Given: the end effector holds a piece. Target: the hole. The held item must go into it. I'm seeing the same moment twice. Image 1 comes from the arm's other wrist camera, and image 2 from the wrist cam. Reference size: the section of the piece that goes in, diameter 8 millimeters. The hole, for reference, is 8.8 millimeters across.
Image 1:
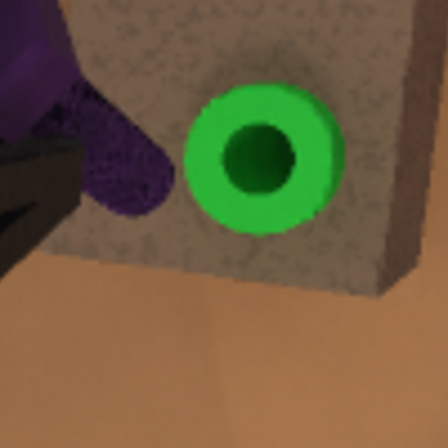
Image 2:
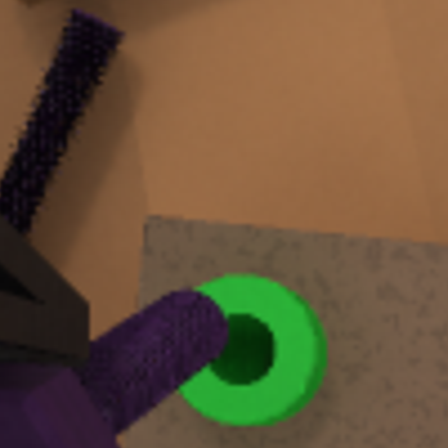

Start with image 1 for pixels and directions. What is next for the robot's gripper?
Swing the piece's tail end 18 degrees down in the image and 7 degrees away from the camera, pivoting on its leading end. Shift the piece 0.9 mm down in the image and 3.8 mm towards the camera. Then guide it straight in.
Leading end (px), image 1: (136, 179)
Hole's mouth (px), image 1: (258, 159)
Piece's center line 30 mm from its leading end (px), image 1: (19, 86)
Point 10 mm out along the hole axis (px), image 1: (233, 165)
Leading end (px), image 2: (191, 326)
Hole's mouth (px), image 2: (240, 349)
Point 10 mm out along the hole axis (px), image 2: (213, 342)
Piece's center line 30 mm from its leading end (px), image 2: (62, 417)
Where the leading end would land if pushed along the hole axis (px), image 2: (272, 348)
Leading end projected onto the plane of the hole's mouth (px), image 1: (226, 159)
